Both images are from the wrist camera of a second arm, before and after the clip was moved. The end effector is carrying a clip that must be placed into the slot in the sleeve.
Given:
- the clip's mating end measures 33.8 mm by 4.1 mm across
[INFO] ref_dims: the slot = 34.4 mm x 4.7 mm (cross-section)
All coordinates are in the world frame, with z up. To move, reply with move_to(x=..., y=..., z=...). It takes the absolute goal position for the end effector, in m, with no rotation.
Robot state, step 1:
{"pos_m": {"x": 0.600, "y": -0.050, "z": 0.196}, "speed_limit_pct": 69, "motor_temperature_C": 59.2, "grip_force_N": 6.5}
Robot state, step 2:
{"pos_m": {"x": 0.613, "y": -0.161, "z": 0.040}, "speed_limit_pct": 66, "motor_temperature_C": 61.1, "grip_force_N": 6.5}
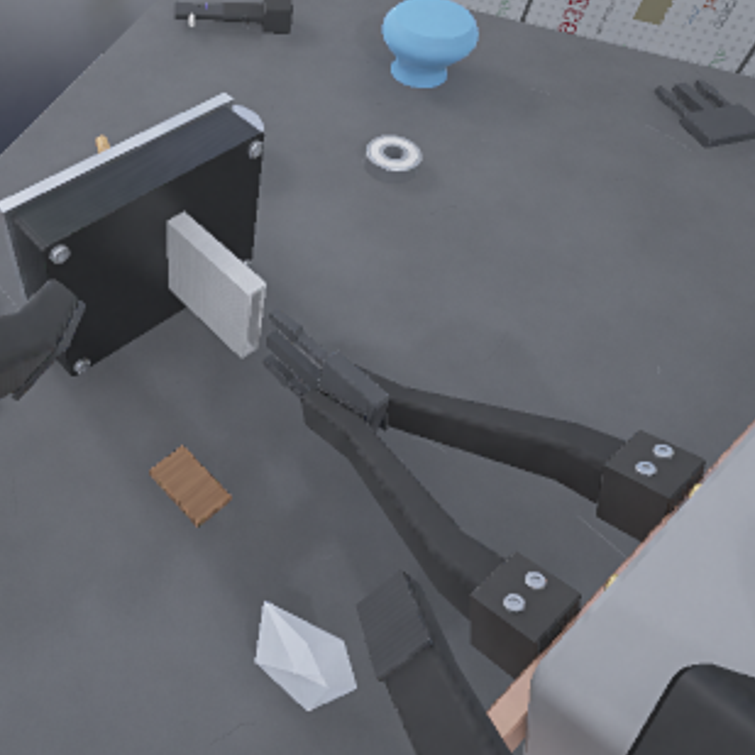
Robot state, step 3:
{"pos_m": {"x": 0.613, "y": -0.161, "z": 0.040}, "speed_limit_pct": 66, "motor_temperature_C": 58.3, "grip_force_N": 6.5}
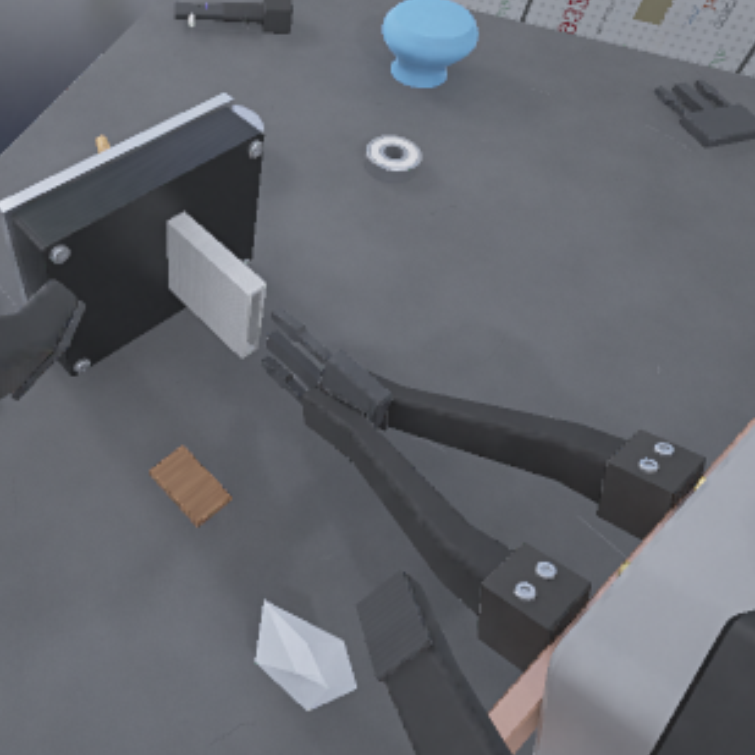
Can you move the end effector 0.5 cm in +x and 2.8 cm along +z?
move_to(x=0.618, y=-0.161, z=0.068)
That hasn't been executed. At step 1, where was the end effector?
{"x": 0.600, "y": -0.050, "z": 0.196}
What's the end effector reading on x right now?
0.613 m
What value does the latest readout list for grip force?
6.5 N
